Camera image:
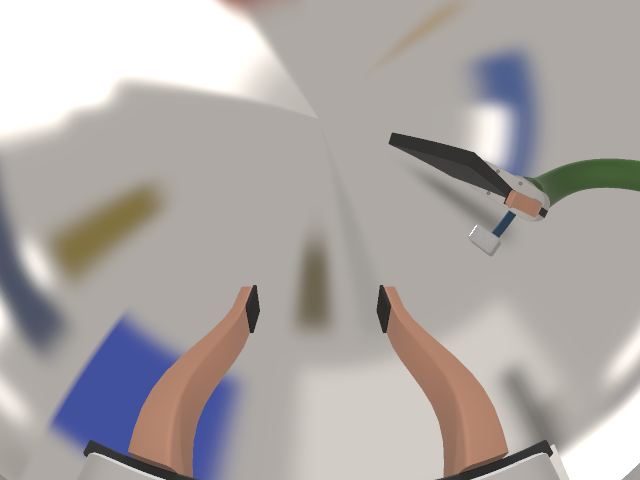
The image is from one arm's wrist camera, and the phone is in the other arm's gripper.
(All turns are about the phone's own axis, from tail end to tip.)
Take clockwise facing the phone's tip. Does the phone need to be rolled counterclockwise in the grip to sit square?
no

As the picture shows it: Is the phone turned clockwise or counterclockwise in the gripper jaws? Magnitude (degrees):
counterclockwise, 8 deg

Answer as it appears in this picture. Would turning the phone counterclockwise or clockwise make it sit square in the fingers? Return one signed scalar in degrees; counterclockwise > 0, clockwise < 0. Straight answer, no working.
-8
